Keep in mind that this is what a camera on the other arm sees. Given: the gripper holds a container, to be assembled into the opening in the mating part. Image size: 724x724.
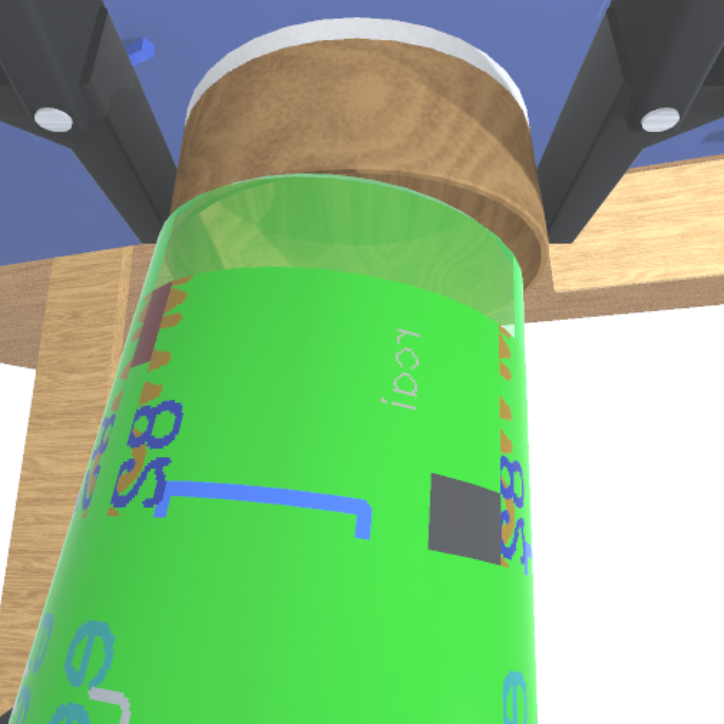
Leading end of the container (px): (340, 271)
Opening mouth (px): (356, 274)
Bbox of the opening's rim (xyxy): [173, 174, 540, 337]
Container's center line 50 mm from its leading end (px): (294, 618)
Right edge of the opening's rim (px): (535, 275)
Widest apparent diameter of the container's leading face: 337 px
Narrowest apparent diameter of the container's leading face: 157 px
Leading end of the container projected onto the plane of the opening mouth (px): (340, 246)
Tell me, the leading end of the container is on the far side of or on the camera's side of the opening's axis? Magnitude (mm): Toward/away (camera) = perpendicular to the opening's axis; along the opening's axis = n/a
Camera's side, 11 mm
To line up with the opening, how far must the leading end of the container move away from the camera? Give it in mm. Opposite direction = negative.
11
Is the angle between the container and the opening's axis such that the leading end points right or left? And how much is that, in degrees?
Right, 6 degrees
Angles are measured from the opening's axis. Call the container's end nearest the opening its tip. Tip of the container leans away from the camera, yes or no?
Yes
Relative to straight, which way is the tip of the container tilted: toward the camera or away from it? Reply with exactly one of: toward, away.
away
